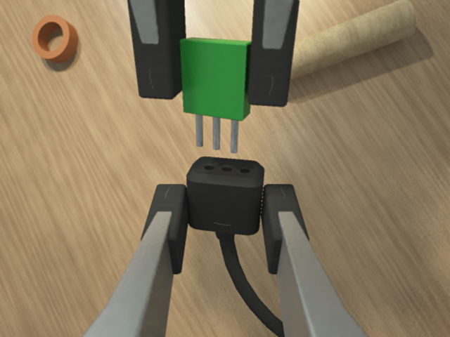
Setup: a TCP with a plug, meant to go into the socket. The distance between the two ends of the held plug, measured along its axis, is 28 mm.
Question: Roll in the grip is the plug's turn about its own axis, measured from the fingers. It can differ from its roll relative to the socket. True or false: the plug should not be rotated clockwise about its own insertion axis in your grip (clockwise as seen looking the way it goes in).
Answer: True

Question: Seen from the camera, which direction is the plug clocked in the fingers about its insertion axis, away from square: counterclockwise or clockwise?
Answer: clockwise

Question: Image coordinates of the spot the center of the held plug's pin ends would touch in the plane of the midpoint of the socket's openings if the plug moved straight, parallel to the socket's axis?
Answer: (216, 167)

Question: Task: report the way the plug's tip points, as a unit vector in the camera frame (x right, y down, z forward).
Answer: [-0.02, 0.87, 0.49]

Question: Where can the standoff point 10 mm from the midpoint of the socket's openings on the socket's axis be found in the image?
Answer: (227, 135)

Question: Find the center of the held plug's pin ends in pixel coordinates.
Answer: (216, 148)

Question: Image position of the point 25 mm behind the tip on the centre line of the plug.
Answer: (217, 52)

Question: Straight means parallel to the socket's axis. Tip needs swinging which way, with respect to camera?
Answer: Toward the camera.

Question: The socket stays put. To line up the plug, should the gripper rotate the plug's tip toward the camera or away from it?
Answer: Rotate the tip 2° toward the camera.

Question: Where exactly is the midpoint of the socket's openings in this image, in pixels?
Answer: (227, 168)

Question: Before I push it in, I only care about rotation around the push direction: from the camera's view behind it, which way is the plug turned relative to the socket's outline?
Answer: Clockwise

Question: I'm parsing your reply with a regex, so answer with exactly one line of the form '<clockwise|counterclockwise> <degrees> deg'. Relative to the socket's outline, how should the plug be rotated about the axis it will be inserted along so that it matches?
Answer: counterclockwise 12 deg

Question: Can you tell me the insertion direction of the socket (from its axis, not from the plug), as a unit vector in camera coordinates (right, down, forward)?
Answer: [-0.02, 0.89, 0.46]

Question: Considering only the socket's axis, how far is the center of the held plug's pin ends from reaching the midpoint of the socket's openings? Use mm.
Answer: 6 mm
